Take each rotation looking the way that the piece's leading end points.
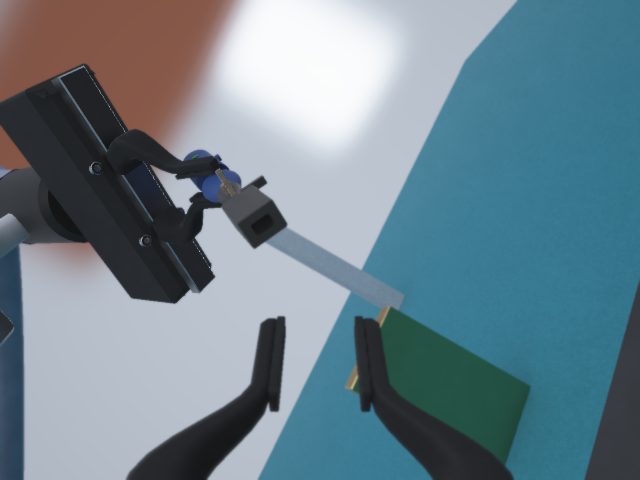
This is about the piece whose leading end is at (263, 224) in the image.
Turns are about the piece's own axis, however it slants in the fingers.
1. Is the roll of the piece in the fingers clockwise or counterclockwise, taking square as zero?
clockwise
